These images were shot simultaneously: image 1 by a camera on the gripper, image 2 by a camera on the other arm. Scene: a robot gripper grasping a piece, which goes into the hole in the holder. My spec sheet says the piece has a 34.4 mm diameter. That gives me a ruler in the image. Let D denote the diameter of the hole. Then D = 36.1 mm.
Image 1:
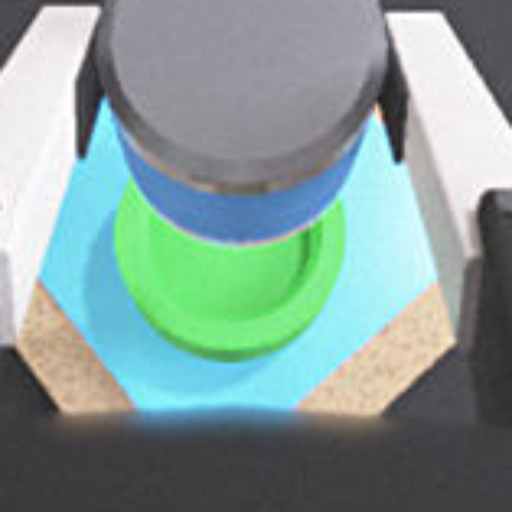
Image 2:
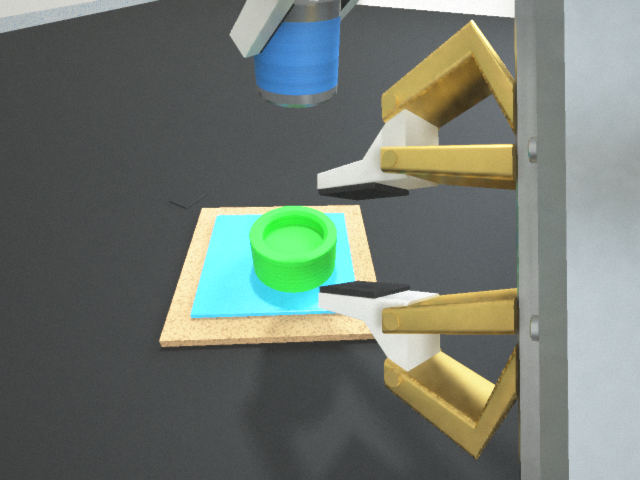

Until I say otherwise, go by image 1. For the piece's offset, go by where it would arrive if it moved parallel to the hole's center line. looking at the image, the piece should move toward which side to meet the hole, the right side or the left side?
the left side
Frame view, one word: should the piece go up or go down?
up
